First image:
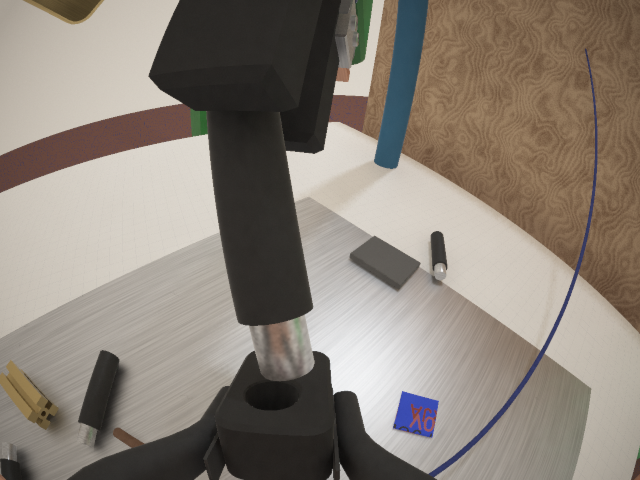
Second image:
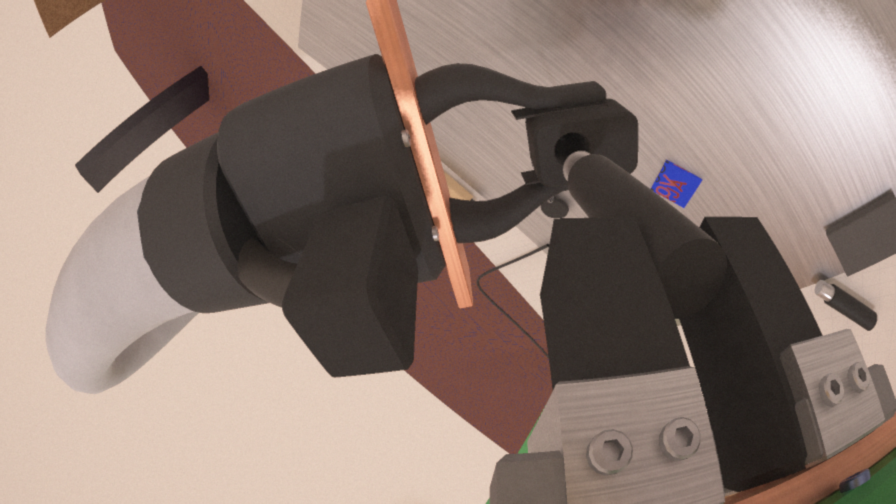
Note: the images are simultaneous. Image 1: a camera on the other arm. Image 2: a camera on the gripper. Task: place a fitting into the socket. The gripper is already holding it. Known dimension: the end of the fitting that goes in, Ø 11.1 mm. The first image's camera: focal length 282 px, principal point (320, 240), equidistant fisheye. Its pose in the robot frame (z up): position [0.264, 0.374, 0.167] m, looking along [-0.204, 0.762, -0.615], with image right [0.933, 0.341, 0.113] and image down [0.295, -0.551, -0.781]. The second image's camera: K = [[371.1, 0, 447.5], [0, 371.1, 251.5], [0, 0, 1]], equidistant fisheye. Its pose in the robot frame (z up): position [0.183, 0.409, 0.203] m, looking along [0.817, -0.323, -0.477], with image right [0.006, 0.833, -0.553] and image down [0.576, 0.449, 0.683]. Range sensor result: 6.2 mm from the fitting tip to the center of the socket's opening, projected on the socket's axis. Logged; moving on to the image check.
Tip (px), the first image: (287, 368)
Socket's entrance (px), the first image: (271, 393)
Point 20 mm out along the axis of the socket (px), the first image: (266, 304)
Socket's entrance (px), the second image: (572, 150)
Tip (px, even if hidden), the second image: (580, 168)
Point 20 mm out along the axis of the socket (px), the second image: (591, 179)
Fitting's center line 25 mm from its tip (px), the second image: (609, 196)
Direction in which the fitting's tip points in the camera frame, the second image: [0.03, -0.47, 0.88]
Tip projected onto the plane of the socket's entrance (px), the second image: (574, 160)
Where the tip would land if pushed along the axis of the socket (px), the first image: (289, 393)
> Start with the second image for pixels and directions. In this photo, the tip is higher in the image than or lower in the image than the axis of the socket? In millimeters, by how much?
Lower, 3.4 mm
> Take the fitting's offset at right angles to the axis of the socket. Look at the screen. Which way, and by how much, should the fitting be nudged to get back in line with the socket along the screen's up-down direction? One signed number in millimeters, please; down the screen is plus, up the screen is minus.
-3.4 mm
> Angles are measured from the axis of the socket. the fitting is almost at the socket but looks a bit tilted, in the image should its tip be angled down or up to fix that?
its tip should be angled up.
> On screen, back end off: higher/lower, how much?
Higher, 10°
